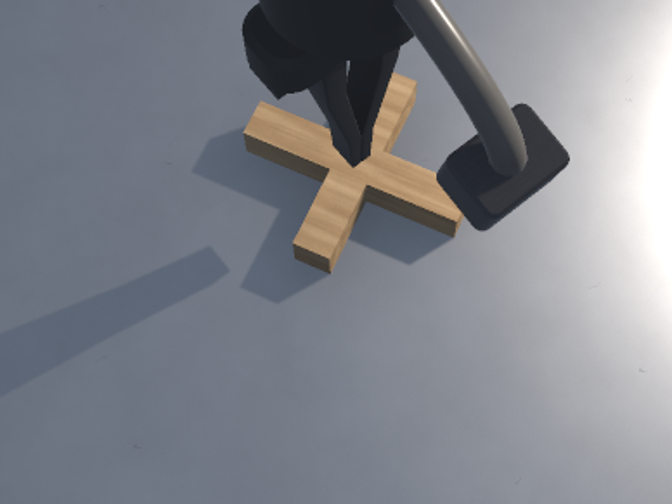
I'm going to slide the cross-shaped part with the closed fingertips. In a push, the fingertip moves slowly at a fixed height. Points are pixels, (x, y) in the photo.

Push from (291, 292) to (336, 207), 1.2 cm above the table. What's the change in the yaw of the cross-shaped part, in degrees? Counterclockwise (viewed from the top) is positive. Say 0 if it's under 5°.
0
